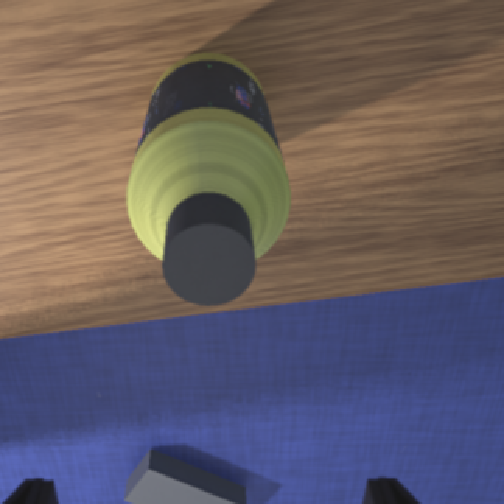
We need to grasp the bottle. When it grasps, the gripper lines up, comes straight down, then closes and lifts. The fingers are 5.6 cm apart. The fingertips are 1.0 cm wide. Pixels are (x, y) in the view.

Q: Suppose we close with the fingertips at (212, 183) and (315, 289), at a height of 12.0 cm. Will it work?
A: No
